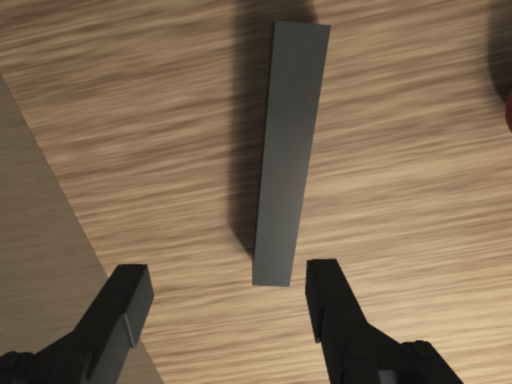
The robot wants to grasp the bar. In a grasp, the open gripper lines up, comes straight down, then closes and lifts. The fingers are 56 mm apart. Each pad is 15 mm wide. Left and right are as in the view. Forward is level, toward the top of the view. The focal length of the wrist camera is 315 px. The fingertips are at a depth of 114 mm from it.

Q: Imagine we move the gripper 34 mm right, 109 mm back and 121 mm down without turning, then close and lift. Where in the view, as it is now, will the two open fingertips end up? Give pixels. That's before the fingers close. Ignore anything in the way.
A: [249, 279] and [313, 277]

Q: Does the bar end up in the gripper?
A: No.
